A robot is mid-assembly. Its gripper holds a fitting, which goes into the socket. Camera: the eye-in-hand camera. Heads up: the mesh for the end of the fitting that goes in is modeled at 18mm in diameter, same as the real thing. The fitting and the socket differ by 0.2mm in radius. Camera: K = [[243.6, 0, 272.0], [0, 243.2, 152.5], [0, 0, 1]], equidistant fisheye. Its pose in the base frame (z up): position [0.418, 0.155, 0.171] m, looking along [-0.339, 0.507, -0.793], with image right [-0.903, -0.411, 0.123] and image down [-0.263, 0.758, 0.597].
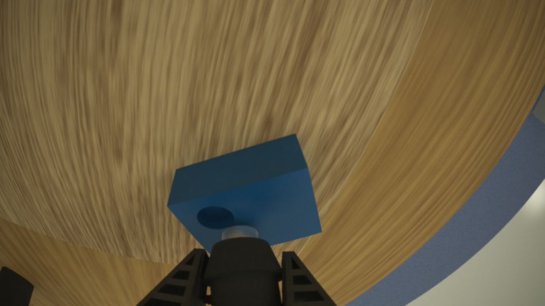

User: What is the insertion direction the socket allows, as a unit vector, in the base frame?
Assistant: [0.00, 0.00, -1.00]

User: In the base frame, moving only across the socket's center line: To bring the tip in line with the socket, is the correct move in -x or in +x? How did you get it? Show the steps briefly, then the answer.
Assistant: Move right ≈ -12.0 mm, along [-0.96, -0.29, 0.00]
Move away from the camera ≈ -7.1 mm, along [-0.29, 0.96, 0.00]
x: -12.0 × -0.96 + -7.1 × -0.29 = 13.6 mm
=> +x

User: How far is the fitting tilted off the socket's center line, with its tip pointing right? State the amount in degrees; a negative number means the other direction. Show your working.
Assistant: Tip at (239, 233)
30 mm back along its center line: (245, 291)
If it were straight, that would be at (242, 288)
The difference has a component of 2.6 px right
At about 2.28 px/mm, that's 2.6 / 2.28 = 1.1 mm
Its back end leans asin(1.1 / 30) = 2° that way, so its tip points left
=> -2

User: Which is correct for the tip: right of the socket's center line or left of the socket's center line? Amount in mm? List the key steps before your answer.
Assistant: Tip at (239, 233), socket at (215, 218)
Gap along the axis ≈ 3.6 mm
Pushed straight in, it lands at (239, 227)
Its miss has a component of 24.1 px right
Scale that way ≈ 2.0 px/mm
Offset = 24.1 / 2.0 = 12.0 mm
=> Right, 12.0 mm

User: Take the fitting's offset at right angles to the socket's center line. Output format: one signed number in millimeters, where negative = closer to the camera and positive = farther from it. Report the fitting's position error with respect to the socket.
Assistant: 7.1

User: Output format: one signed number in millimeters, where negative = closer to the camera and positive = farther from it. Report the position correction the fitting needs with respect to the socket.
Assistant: -7.1

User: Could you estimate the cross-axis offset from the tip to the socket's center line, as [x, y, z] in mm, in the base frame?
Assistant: [13.5, -3.3, 0.0]

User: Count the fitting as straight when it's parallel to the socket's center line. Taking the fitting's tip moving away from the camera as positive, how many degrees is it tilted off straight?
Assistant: -9°

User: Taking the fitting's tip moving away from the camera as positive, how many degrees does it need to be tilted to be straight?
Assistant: 9°

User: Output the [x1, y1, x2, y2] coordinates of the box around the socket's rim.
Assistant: [196, 206, 234, 229]

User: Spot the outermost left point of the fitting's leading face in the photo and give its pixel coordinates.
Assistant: (222, 233)

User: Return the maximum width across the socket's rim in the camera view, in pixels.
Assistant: 37 px

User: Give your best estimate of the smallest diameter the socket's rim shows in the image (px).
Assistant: 23 px

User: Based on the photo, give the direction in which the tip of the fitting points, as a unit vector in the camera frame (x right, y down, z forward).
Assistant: [-0.14, -0.72, 0.68]

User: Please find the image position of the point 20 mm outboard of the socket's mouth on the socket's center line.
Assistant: (214, 253)

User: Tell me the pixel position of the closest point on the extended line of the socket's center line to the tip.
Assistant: (215, 224)
